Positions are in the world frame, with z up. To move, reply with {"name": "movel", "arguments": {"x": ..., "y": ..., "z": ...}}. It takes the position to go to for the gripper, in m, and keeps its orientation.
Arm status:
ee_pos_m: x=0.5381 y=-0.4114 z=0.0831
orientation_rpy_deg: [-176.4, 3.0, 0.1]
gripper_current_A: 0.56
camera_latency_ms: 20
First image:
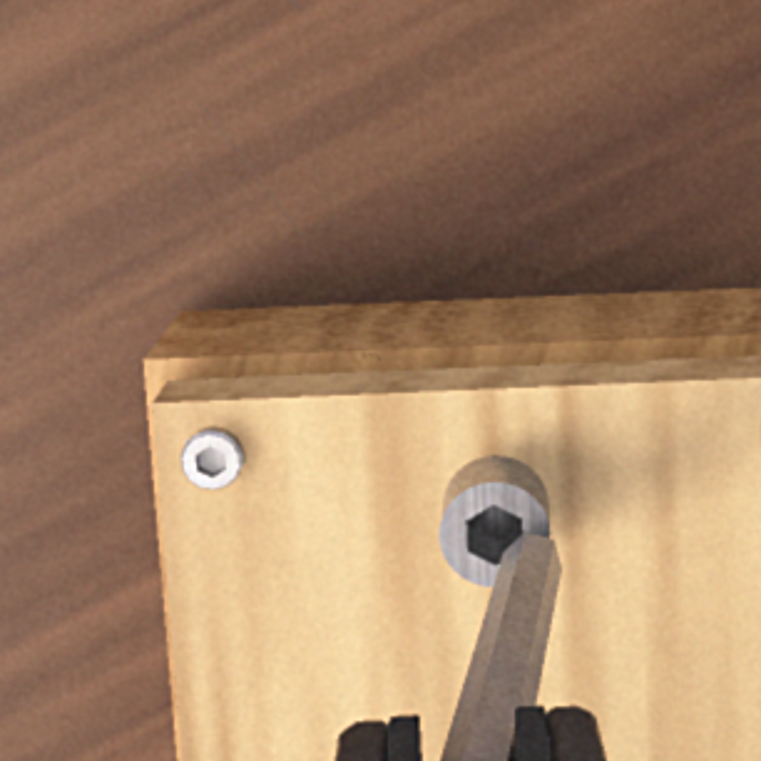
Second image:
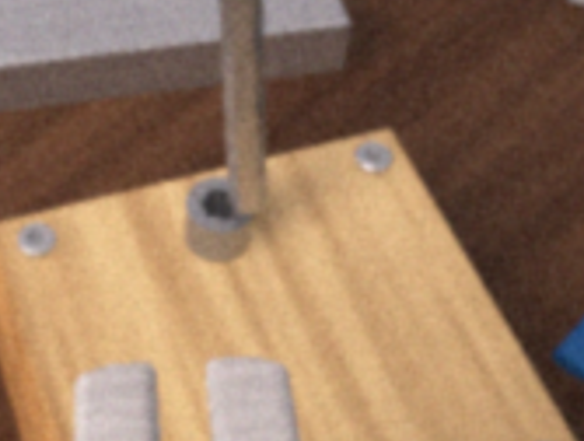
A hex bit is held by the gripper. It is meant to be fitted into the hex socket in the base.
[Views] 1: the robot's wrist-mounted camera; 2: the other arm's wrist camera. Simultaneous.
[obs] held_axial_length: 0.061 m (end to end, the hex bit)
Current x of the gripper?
0.5381 m
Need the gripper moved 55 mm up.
{"name": "movel", "arguments": {"x": 0.5381, "y": -0.4114, "z": 0.1381}}
